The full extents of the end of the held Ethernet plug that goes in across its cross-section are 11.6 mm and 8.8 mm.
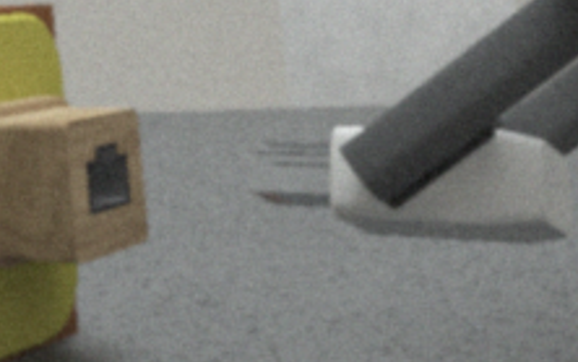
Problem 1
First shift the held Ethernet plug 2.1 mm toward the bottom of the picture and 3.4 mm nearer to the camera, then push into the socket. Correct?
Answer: No. Turn the held Ethernet plug 20.0° anticlockwise, as seen from its tail end. Then make that move, and slide it straight in.

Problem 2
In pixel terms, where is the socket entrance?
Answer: (108, 183)

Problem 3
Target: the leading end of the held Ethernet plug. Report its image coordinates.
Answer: (262, 177)

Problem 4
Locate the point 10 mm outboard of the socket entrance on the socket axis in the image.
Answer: (158, 185)

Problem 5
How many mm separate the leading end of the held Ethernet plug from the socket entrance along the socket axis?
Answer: 28.0 mm

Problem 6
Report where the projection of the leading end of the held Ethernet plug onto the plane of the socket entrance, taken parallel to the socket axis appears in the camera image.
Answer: (118, 171)
